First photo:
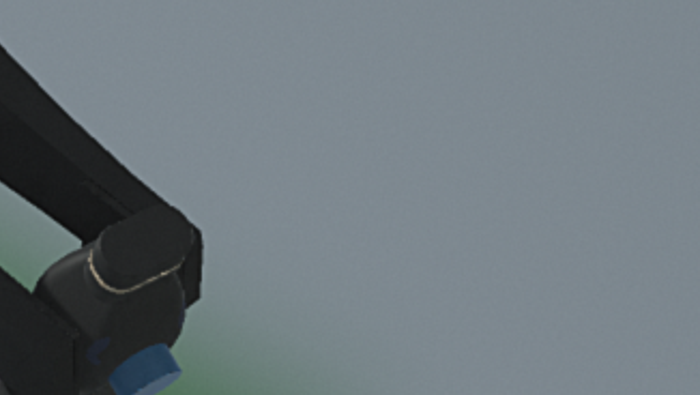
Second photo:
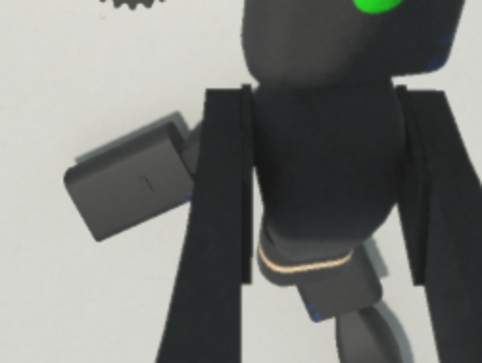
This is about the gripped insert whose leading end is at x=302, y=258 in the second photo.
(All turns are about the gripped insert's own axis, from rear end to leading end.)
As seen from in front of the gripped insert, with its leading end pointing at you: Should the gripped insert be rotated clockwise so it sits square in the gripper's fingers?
no

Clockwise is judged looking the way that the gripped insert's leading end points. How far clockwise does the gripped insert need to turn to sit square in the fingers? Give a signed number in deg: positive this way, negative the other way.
11

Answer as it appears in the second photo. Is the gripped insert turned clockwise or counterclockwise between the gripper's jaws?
counterclockwise
